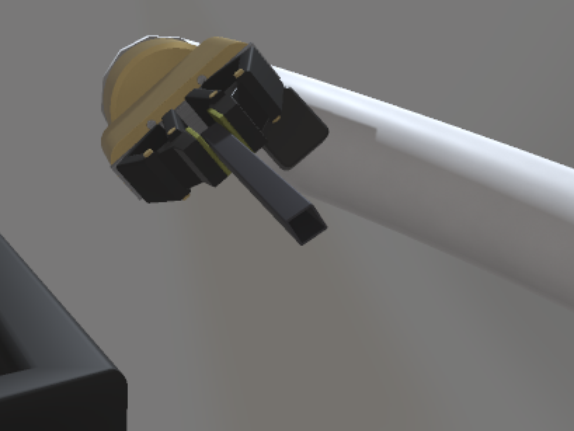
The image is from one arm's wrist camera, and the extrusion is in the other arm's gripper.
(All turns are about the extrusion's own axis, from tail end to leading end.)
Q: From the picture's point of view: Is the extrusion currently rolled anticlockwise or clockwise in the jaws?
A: clockwise
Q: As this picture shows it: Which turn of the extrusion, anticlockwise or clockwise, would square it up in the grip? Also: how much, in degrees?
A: anticlockwise, 5 degrees
